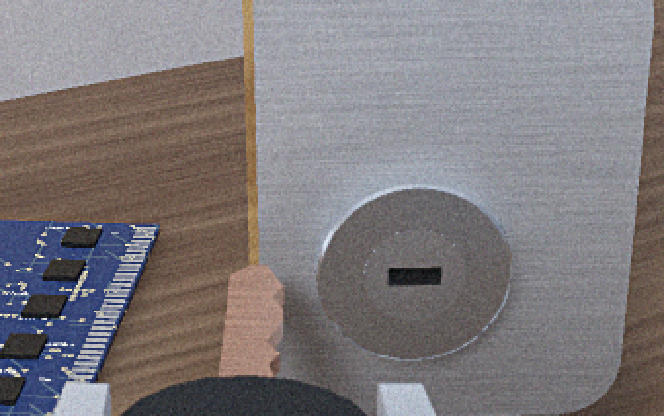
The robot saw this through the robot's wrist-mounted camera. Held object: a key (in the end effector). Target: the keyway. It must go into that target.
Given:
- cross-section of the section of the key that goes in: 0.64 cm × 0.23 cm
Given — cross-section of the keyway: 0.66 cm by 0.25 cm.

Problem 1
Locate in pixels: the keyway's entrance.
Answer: (414, 276)
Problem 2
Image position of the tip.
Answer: (258, 273)
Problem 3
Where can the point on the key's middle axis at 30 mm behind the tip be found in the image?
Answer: (248, 404)
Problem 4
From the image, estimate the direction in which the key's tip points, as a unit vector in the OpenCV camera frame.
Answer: [0.04, -0.47, 0.88]
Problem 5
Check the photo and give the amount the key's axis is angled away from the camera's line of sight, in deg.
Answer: 26°
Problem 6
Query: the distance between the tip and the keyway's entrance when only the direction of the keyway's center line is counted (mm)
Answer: 6.1 mm
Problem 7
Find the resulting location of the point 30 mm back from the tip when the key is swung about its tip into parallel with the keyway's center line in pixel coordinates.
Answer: (261, 401)
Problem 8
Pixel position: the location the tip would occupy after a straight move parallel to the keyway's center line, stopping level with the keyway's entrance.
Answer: (258, 251)
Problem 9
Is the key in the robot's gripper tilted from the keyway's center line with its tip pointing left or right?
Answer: right
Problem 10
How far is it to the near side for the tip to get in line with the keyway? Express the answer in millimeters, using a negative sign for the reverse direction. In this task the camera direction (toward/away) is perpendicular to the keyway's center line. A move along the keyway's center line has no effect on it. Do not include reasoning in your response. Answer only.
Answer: -6.0
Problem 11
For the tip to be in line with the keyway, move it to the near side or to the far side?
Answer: far side
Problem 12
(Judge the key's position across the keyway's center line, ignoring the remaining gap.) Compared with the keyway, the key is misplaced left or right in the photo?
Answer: Left
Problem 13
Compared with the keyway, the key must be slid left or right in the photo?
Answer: Right
